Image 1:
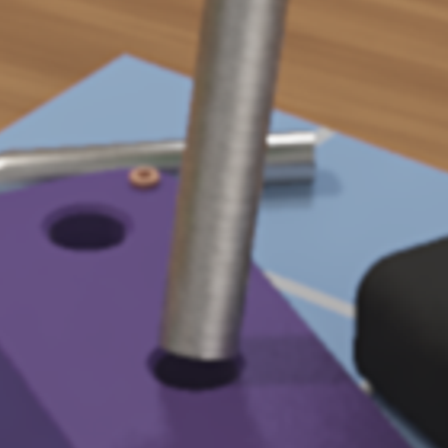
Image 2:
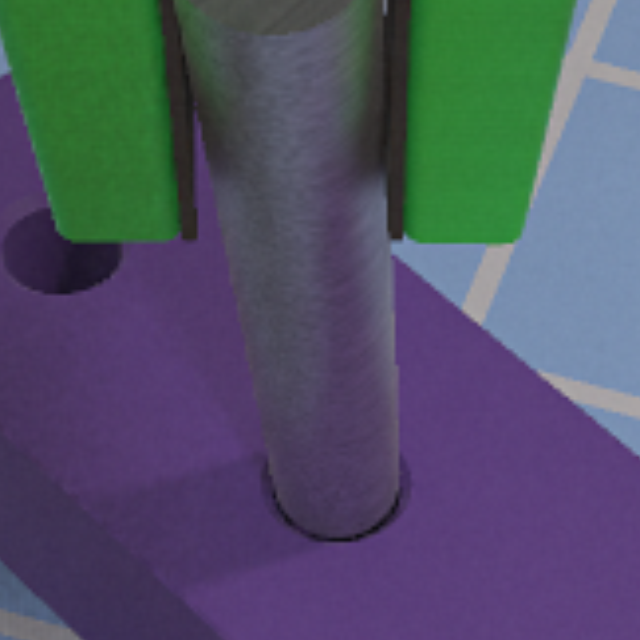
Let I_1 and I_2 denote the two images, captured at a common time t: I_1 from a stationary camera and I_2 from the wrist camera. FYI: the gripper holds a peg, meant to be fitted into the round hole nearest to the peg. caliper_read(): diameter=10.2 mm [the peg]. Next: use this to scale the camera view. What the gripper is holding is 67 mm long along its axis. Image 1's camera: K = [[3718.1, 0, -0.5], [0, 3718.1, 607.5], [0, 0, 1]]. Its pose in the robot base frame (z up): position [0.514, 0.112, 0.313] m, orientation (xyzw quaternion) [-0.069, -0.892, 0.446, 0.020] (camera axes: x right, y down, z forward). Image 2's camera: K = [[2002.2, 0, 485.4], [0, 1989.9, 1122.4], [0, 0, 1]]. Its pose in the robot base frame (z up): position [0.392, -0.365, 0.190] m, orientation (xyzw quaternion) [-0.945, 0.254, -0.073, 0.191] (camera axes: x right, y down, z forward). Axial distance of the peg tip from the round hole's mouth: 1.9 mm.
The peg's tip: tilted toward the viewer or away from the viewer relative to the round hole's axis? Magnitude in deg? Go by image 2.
Away, 20 degrees

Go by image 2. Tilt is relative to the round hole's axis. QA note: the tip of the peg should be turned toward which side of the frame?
Left

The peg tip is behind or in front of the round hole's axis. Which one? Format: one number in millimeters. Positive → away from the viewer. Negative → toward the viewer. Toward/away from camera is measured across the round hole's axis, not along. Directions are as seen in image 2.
-0.9
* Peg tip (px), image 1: (197, 346)
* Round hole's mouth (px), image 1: (195, 363)
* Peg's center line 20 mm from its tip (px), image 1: (220, 187)
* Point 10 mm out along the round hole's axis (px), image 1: (196, 294)
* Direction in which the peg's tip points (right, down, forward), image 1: [-0.12, 0.94, 0.31]
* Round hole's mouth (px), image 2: (336, 483)
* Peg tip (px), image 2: (336, 475)
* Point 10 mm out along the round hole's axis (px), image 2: (332, 393)
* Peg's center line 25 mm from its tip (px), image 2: (319, 335)
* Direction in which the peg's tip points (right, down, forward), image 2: [-0.03, 0.06, 1.00]
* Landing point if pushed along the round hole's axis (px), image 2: (337, 492)
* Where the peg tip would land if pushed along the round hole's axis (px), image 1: (197, 360)

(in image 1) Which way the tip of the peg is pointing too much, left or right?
It points too much to the left.

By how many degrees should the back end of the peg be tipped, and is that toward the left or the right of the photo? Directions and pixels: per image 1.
7°, toward the left.
